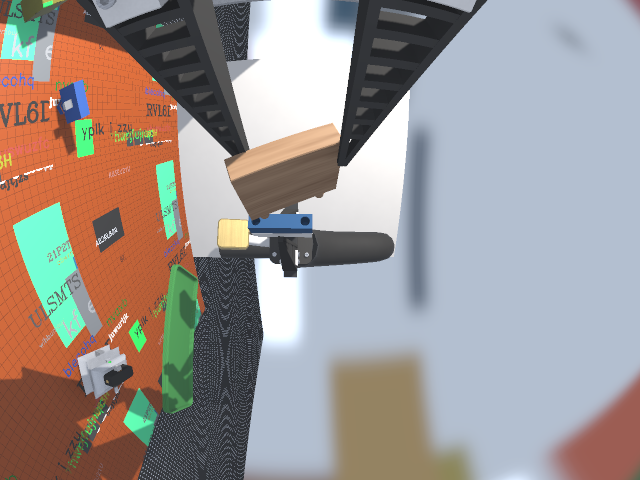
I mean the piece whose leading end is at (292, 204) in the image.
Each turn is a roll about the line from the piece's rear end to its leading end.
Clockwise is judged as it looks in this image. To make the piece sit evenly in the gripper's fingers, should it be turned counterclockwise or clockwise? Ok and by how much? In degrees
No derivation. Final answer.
Clockwise, 23 degrees

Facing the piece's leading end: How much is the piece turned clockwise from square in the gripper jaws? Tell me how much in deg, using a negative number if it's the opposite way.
23

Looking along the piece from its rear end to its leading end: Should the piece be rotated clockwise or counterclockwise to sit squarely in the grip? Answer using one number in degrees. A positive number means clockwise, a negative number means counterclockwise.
23

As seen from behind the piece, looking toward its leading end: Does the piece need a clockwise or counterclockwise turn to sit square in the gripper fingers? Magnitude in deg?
Clockwise, 23 degrees
